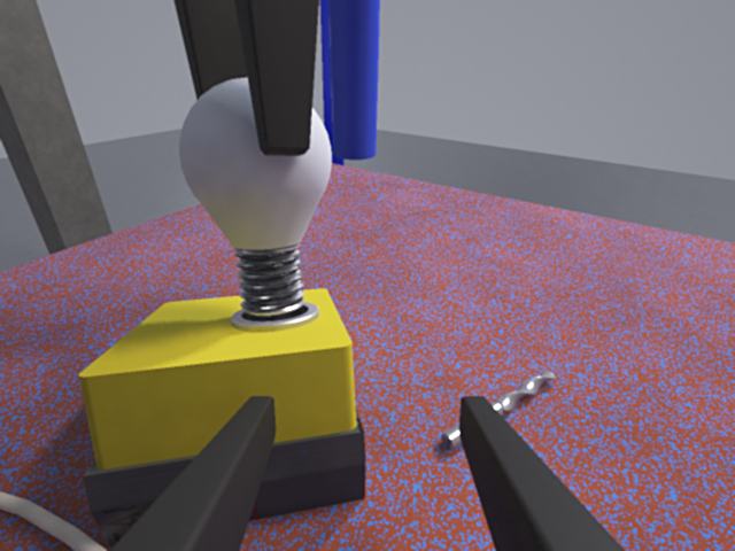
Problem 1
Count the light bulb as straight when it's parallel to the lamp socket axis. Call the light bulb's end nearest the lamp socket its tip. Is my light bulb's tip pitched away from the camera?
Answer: Yes.

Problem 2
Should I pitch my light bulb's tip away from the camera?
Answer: No.

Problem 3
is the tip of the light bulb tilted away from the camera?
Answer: yes
